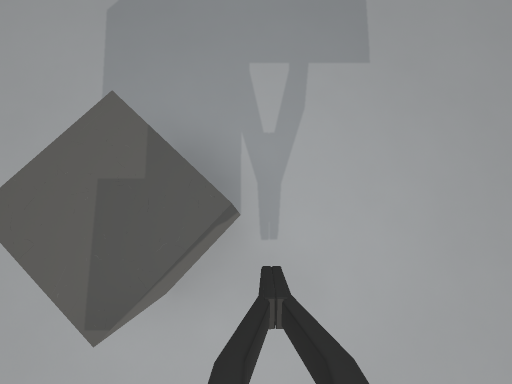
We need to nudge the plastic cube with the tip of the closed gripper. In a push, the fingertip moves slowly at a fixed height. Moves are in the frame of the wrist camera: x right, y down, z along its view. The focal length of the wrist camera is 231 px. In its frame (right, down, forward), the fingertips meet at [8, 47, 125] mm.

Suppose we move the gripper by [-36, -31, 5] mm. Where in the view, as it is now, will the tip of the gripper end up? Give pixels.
[206, 220]

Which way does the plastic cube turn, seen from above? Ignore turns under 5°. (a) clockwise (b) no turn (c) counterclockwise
c
